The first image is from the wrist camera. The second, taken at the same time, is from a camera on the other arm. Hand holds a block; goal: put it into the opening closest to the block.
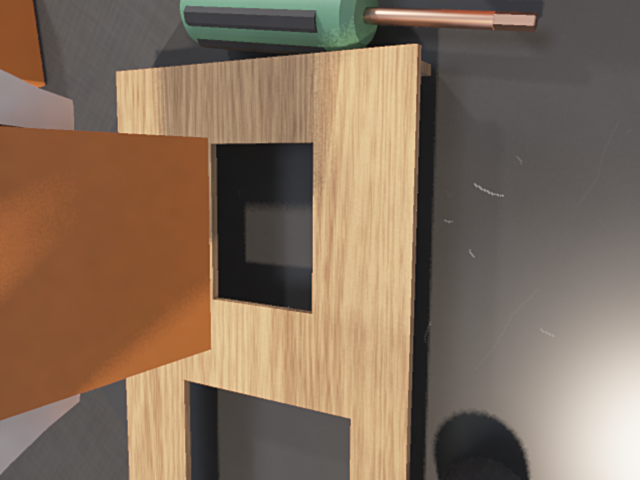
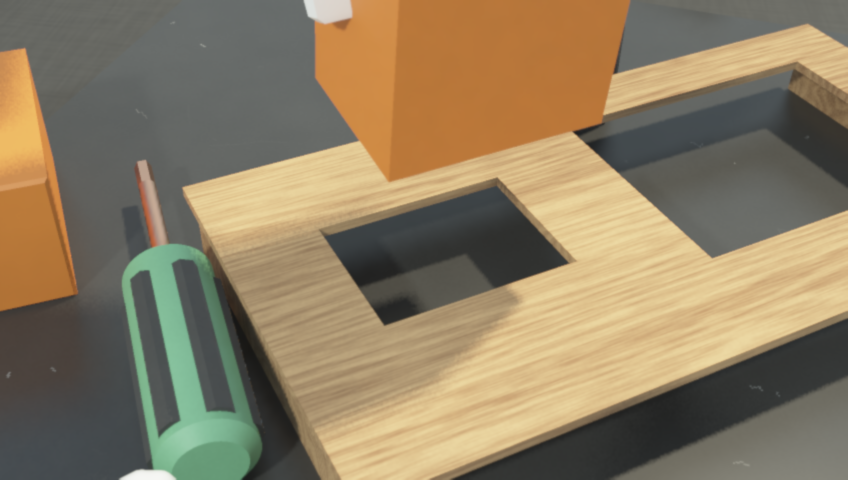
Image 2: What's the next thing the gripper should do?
Swing the block's tail end 3° left and 5° away from the camera, pivoting on its leading end. Move the block 1.0 mm left and 1.7 mm away from the camera. Then guide it straight in.
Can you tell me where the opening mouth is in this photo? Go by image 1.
(259, 226)
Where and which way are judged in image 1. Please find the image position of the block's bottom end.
(159, 239)
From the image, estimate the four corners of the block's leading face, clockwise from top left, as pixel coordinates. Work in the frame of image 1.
(112, 143), (208, 141), (211, 344), (118, 321)
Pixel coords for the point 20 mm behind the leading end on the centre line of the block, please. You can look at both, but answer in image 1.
(87, 248)
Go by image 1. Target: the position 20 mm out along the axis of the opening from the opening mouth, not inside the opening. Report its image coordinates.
(217, 232)
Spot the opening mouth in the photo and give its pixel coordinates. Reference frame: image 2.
(445, 244)
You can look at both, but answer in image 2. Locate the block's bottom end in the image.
(456, 103)
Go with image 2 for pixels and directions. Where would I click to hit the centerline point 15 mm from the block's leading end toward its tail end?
(463, 42)
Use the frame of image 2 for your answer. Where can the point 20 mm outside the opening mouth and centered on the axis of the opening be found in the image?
(448, 175)
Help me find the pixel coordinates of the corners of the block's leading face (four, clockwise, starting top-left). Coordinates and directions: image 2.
(321, 82), (511, 37), (594, 124), (390, 182)
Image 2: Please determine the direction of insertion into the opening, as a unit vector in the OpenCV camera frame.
[-0.02, 0.77, 0.63]
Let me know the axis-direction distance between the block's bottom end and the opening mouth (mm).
39.8
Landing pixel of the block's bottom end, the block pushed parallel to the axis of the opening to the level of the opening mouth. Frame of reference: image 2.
(449, 249)
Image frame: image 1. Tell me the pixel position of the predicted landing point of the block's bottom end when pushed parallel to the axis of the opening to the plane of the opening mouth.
(254, 225)
